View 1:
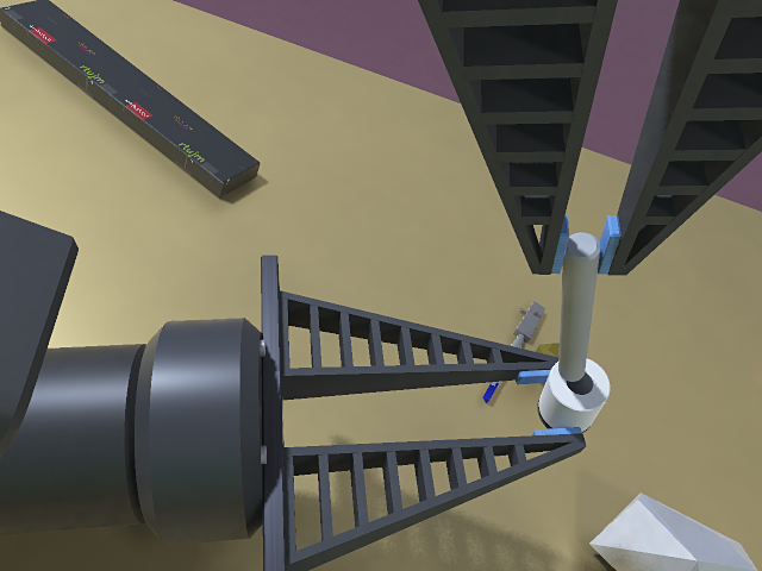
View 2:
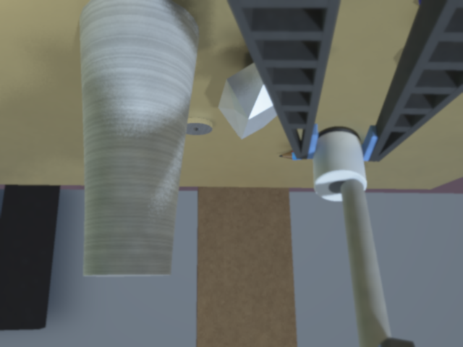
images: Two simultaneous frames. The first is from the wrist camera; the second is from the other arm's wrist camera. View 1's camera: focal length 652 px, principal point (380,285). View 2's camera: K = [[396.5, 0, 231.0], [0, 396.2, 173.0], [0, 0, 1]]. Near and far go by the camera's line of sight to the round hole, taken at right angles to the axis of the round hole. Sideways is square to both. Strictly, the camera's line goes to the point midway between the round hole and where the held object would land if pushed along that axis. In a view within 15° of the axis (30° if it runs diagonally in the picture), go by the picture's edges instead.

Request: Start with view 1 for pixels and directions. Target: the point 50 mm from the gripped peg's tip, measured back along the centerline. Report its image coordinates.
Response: (578,291)
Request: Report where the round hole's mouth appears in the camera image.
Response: (579,382)
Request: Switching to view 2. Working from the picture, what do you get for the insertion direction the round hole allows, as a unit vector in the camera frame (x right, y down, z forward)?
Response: [0.10, -0.78, 0.62]
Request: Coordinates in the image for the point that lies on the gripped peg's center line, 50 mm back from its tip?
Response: (370,311)
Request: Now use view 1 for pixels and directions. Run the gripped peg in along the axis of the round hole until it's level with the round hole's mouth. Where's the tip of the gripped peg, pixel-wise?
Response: (571,371)
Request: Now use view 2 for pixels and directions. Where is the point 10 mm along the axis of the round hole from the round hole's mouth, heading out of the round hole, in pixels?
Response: (341,209)
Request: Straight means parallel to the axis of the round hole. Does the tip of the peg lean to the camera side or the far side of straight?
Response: It leans to the far side, by 10°.
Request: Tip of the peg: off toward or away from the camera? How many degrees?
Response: Away, 10°
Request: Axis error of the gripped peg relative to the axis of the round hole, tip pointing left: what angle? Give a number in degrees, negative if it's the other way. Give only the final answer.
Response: 1
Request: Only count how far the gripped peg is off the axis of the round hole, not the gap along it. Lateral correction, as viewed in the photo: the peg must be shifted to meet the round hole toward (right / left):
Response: Left
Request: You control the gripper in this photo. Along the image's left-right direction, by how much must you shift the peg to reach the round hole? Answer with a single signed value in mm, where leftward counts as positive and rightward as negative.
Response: +4 mm
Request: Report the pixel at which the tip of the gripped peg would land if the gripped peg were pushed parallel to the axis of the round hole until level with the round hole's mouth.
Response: (351,185)
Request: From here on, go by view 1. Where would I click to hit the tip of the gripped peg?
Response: (571,370)
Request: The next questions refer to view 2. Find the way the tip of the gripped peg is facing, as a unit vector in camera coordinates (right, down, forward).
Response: [0.12, -0.66, 0.74]
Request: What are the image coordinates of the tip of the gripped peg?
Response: (351,186)
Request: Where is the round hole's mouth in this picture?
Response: (339,187)
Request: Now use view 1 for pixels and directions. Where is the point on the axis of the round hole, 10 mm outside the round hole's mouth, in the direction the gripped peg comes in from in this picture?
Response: (587,368)
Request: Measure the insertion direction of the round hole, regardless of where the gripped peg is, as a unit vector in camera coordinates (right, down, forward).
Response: [0.03, 0.55, 0.83]
